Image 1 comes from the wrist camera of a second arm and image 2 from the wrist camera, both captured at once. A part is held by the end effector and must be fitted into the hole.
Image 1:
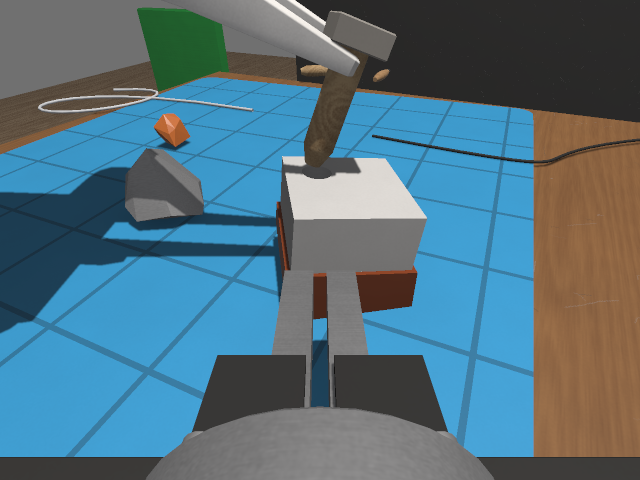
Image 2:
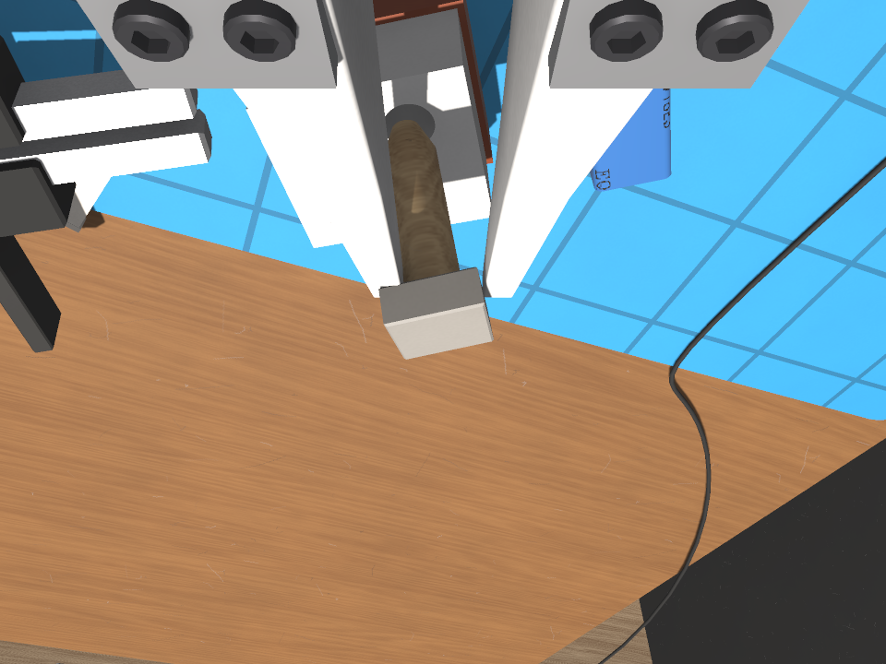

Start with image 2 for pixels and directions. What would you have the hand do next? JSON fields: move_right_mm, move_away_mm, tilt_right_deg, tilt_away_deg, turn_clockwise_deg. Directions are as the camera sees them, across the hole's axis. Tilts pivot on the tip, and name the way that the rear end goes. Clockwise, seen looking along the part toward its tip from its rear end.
{"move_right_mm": 0.8, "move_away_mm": 2.1, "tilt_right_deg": -7, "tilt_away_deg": -14, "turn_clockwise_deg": 0}
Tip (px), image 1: (312, 164)
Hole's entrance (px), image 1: (316, 172)
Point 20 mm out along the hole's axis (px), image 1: (321, 124)
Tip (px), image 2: (405, 129)
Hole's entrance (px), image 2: (409, 126)
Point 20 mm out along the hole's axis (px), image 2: (410, 182)
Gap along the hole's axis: 3.8 mm
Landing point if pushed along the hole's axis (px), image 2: (405, 118)
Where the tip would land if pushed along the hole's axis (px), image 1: (311, 172)
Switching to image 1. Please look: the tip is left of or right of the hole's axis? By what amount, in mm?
Left, 2.1 mm
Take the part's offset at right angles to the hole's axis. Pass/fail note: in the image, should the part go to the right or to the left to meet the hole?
To the right
